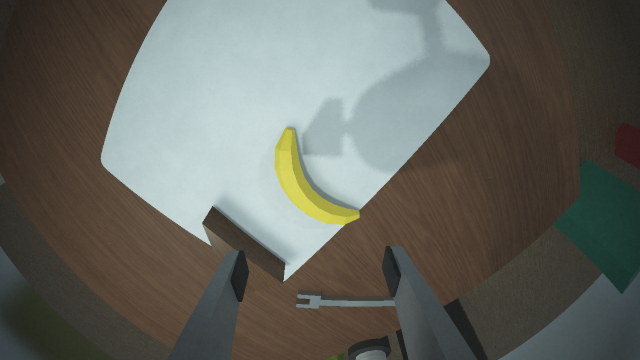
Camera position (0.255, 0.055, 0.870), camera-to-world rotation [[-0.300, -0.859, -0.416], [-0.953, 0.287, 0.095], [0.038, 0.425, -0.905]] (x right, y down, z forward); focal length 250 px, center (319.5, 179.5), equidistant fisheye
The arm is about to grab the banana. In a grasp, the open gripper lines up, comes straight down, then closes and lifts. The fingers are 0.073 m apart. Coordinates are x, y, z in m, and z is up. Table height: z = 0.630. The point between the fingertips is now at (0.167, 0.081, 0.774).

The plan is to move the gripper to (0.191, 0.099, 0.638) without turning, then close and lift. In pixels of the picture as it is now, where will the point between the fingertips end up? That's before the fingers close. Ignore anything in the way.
(286, 148)

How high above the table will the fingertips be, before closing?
0.008 m

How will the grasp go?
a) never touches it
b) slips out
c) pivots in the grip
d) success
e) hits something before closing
d

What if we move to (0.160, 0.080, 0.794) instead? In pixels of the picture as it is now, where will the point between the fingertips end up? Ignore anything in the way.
(324, 297)

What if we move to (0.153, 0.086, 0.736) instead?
(313, 237)

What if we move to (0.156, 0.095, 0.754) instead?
(298, 255)

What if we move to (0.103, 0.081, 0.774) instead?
(344, 321)
